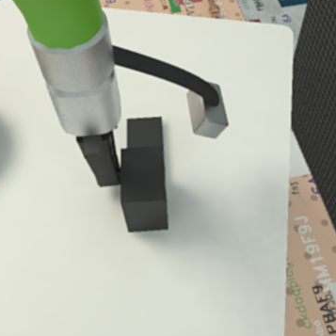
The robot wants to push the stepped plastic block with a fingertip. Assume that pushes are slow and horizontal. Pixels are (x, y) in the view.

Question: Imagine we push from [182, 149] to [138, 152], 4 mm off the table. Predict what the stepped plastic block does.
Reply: It slides, and turns counterclockwise by about 30° (seen from above).
